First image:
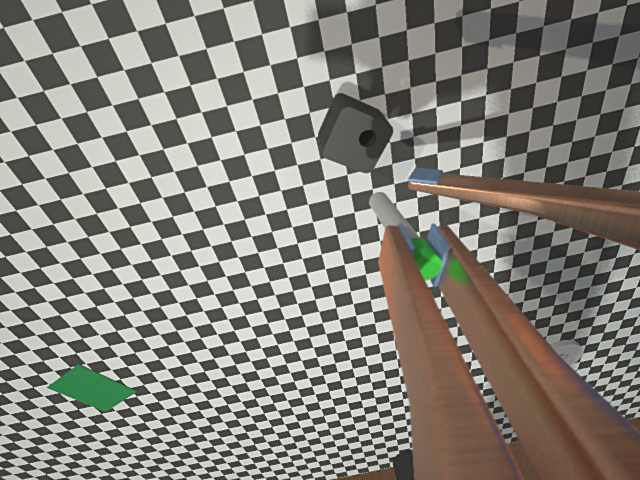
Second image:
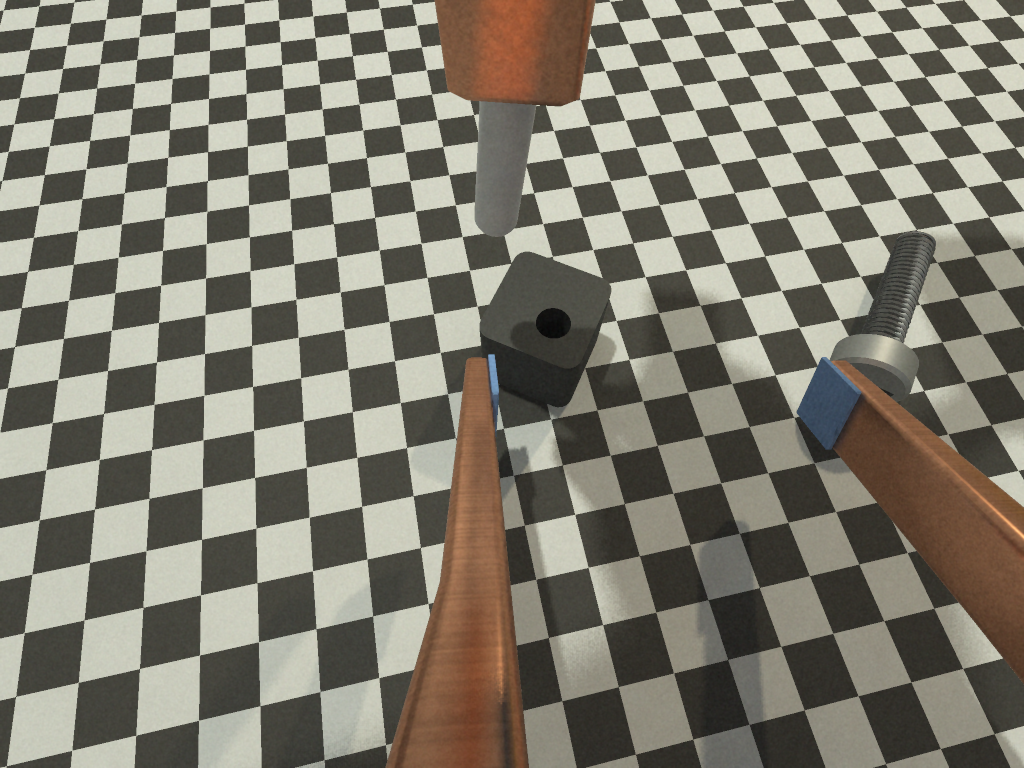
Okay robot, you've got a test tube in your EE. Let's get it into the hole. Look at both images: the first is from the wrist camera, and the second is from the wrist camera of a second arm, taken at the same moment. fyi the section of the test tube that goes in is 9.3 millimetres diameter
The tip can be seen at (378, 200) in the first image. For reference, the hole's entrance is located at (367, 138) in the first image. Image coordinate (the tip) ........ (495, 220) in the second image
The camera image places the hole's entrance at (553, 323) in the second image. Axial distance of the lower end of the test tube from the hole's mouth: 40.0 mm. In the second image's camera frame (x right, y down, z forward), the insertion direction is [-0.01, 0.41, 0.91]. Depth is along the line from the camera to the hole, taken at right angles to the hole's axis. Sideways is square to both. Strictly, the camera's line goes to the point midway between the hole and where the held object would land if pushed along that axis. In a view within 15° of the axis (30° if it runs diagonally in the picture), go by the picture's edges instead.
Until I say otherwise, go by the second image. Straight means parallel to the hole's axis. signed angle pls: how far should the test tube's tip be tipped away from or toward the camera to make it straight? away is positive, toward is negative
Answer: -3°

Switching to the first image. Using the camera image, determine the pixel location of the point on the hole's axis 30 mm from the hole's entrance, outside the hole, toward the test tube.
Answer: (380, 161)

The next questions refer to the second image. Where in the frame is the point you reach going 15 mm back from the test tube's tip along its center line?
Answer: (500, 171)

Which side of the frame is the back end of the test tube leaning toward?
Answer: Right

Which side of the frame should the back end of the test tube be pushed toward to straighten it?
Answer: Left

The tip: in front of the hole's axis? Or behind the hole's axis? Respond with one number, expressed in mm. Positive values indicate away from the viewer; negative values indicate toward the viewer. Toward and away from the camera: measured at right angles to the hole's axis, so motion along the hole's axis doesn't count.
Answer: 1.2

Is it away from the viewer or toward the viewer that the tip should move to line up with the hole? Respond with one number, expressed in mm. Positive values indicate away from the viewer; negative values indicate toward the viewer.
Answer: -1.2

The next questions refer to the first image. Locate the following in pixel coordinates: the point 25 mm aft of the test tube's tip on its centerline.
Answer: (395, 224)

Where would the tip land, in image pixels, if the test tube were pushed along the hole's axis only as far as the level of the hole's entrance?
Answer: (362, 165)

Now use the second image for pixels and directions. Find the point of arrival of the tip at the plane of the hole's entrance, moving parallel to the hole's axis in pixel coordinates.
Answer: (498, 316)

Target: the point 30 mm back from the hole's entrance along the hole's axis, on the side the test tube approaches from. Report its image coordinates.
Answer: (562, 257)

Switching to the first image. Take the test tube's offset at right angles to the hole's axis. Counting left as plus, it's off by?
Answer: 9.1 mm

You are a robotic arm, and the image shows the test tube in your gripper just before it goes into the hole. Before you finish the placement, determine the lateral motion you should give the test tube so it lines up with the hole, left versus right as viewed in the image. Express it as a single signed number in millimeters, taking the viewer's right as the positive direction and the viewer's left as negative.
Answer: +9.1 mm
